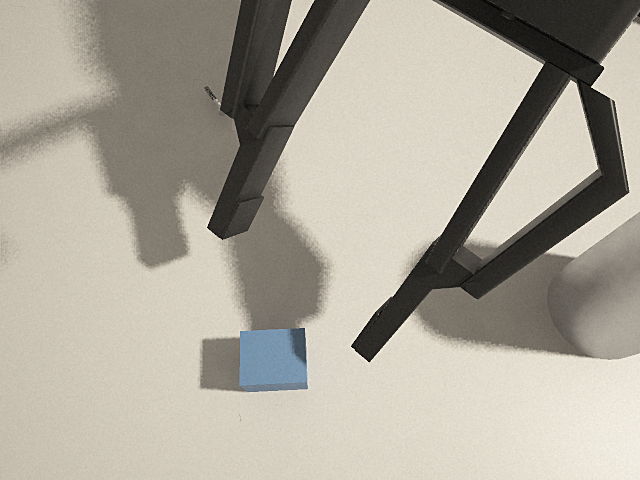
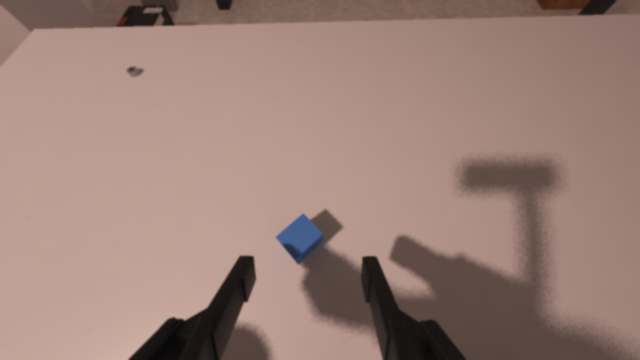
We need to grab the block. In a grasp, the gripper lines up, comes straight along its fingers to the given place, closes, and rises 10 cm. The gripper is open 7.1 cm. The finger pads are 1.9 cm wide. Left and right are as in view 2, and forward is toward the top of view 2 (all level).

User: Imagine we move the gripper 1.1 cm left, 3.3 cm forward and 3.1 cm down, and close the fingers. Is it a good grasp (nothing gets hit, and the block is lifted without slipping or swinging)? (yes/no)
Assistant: yes
